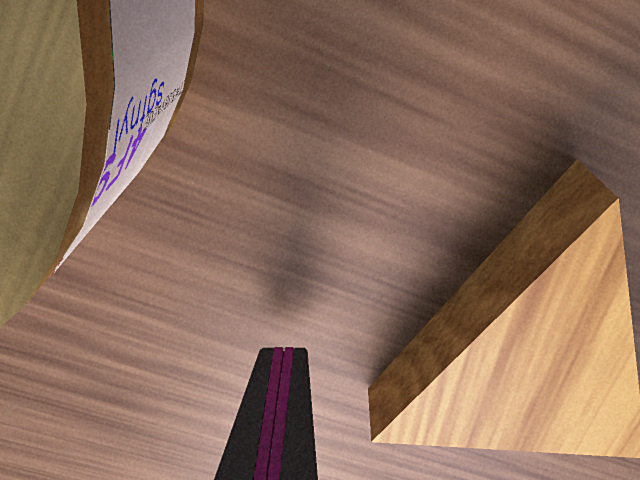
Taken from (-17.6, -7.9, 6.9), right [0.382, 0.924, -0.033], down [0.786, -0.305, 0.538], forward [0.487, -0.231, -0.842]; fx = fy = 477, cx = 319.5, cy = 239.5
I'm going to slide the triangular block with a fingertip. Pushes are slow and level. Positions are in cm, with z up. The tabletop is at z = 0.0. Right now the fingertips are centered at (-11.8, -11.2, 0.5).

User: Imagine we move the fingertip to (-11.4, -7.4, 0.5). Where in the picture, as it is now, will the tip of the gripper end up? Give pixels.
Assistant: (492, 313)

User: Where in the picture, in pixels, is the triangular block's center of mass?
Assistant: (524, 358)

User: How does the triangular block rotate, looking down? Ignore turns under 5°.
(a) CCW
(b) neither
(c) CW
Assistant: c
